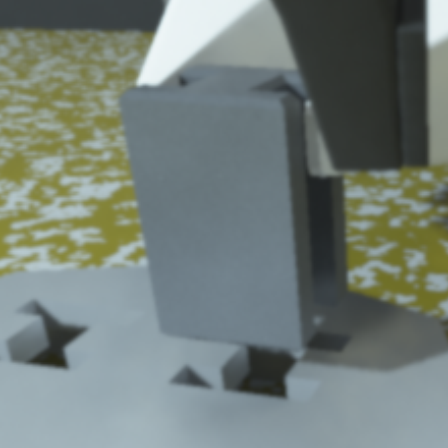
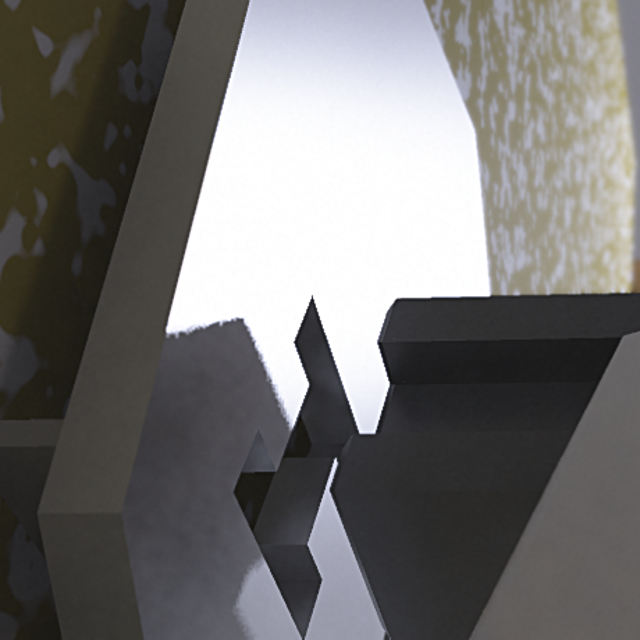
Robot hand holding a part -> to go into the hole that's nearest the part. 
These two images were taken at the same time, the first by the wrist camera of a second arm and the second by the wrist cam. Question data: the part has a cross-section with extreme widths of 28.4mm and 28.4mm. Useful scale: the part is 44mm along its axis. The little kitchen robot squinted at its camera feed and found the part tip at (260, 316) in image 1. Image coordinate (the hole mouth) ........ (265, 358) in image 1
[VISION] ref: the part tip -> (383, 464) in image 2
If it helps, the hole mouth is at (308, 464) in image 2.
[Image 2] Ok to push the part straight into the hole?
Yes. It's lined up and straight, so guide it straight in.
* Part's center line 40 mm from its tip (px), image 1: (237, 105)
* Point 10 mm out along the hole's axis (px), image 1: (260, 313)
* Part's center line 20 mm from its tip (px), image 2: (547, 463)
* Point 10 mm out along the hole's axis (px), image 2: (388, 462)
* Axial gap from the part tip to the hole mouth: 9.4 mm
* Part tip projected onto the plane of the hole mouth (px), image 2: (308, 465)
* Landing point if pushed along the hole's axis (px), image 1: (264, 357)
